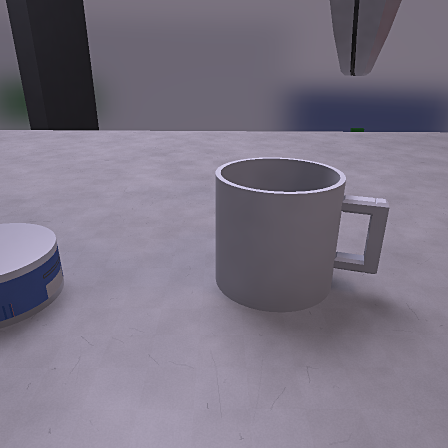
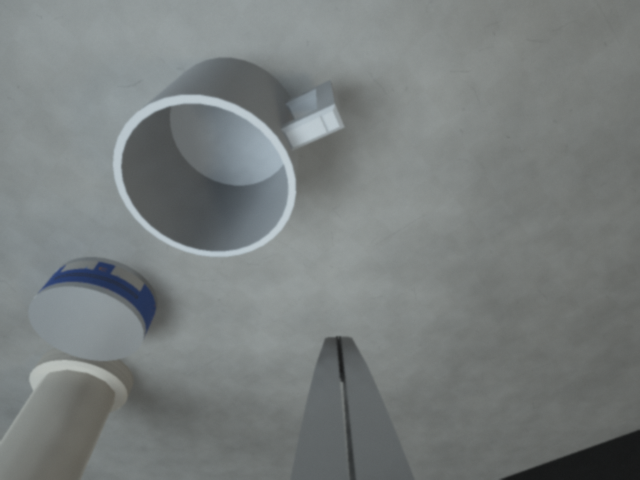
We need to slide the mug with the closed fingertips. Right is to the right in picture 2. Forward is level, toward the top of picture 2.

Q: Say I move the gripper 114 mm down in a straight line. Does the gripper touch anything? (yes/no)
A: no
